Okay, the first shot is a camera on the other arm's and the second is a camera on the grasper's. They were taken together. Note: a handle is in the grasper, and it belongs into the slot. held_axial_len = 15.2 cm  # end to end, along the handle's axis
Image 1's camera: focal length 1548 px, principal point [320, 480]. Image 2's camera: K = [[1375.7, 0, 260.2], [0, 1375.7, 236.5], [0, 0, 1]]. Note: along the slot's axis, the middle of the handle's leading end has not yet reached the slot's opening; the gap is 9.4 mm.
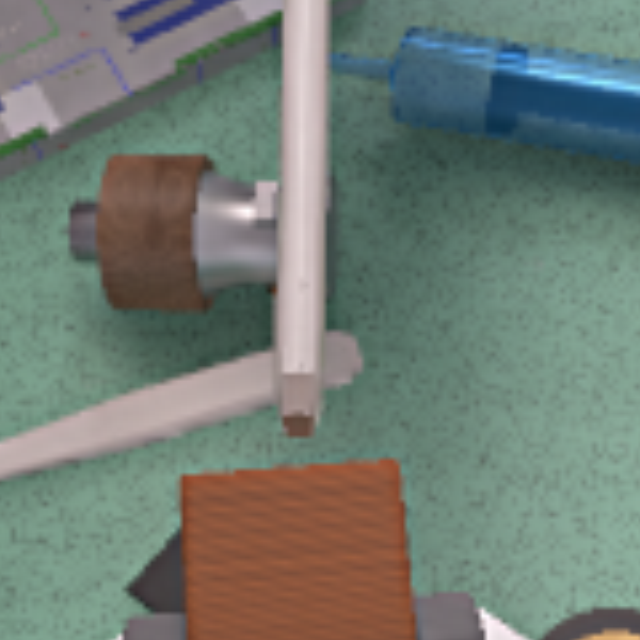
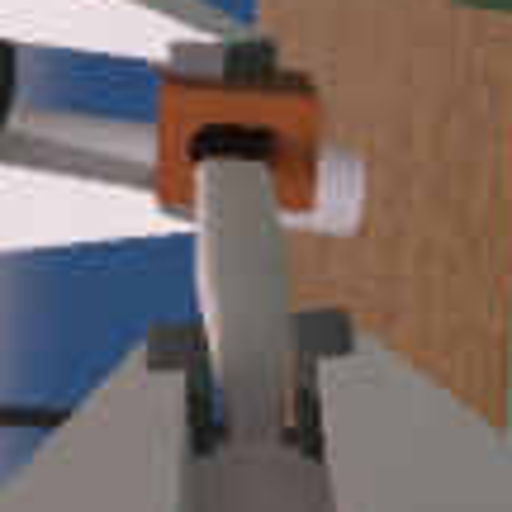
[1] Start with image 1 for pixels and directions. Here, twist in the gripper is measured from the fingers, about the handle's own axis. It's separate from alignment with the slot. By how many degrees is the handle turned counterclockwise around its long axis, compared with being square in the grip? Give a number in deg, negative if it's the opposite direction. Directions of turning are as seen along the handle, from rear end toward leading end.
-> -8

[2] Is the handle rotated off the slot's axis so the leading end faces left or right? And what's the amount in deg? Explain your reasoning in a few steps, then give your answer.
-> Leading end at [298, 426]
50 mm back along its center line: [306, 51]
If it were straight, that would be at [269, 49]
The difference has a component of 36.2 px right
At about 7.95 px/mm, that's 36.2 / 7.95 = 4.6 mm
Its rear end leans asin(4.6 / 50) = 5° that way, so its leading end points left
Final answer: Left, 5°
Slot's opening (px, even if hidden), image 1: [292, 507]
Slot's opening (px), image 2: [237, 151]
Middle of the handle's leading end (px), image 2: [233, 168]
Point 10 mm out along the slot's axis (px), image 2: [238, 161]
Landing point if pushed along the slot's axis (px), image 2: [232, 158]
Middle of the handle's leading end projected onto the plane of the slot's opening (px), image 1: [304, 504]
